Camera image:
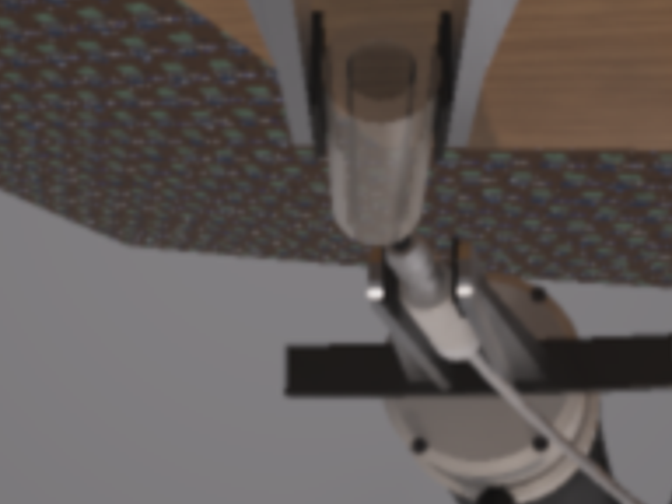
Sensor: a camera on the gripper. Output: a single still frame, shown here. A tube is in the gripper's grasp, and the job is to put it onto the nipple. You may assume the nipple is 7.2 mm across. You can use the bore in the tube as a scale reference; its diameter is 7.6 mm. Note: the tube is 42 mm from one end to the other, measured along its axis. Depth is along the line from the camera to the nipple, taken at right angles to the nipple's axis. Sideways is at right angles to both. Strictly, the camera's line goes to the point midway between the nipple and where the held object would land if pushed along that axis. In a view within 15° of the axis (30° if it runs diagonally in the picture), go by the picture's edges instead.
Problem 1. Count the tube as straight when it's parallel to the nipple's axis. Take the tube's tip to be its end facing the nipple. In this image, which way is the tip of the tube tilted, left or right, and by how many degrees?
Left, 10.8 degrees
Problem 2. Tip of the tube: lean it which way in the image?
Right
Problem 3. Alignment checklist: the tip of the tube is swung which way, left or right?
left
